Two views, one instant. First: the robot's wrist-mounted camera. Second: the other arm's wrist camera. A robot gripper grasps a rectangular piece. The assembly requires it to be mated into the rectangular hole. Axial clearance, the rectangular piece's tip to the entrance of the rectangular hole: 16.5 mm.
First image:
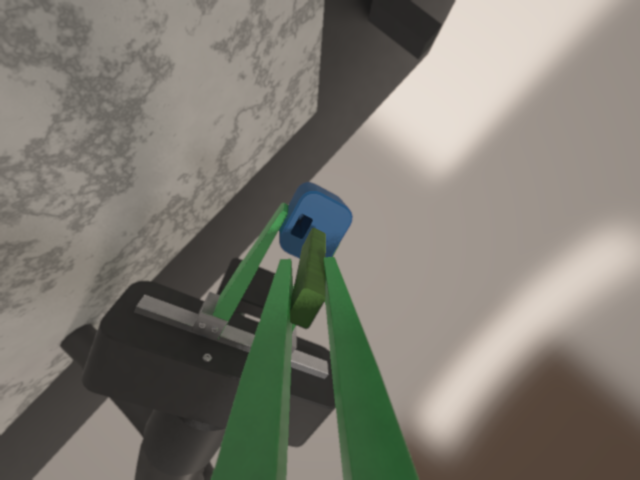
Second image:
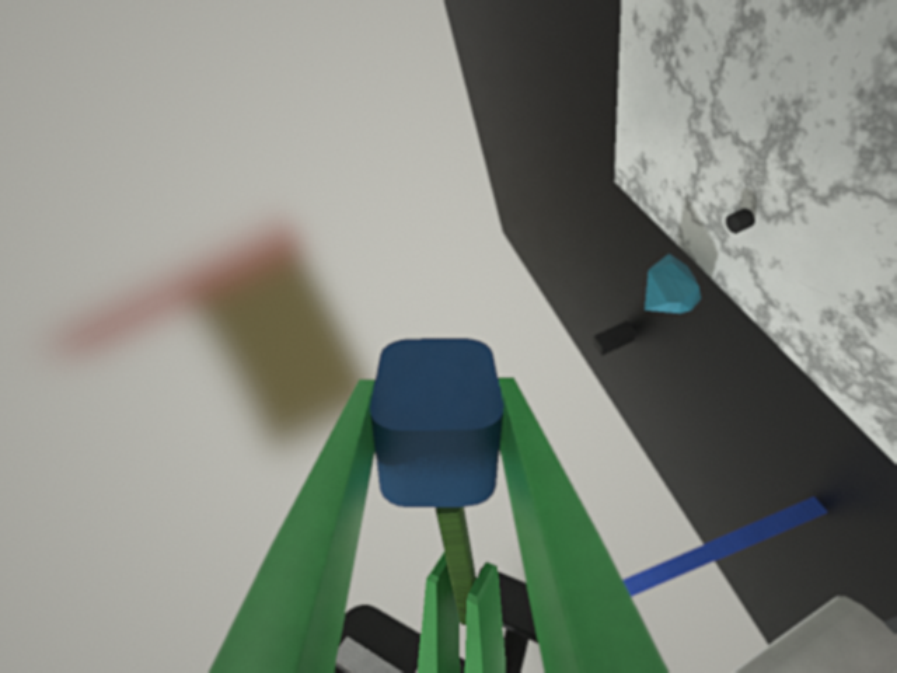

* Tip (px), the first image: [313, 241]
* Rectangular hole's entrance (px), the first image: [301, 226]
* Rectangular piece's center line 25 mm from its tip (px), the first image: [311, 262]
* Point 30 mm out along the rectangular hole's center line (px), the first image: [306, 248]
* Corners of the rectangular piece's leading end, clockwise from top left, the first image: [312, 226], [326, 233], [314, 255], [301, 249]
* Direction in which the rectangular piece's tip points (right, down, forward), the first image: [0.02, -0.32, 0.95]
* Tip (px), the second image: [448, 496]
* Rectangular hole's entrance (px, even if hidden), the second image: [465, 457]
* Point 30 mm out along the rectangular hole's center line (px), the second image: [463, 525]
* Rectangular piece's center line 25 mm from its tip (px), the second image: [458, 549]
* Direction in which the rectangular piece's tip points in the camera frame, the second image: [-0.13, -0.86, -0.49]
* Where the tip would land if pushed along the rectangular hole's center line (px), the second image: [448, 456]
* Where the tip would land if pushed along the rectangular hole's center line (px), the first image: [310, 230]
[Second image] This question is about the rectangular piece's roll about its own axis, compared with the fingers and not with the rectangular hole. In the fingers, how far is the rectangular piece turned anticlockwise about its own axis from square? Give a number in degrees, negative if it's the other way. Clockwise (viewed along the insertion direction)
-28
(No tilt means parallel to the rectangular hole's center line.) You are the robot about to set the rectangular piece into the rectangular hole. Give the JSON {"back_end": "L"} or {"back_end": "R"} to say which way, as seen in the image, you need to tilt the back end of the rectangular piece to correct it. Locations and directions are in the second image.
{"back_end": "L"}
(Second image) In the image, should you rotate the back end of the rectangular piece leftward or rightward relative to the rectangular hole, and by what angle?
Leftward, 8°
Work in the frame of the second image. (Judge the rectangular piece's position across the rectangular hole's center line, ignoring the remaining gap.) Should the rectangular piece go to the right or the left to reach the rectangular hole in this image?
The right
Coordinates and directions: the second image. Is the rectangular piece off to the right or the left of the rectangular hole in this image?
The left
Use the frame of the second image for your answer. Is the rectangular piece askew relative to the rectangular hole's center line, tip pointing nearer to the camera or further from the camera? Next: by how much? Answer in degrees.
2° further
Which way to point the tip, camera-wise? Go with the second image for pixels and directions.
Toward the camera.
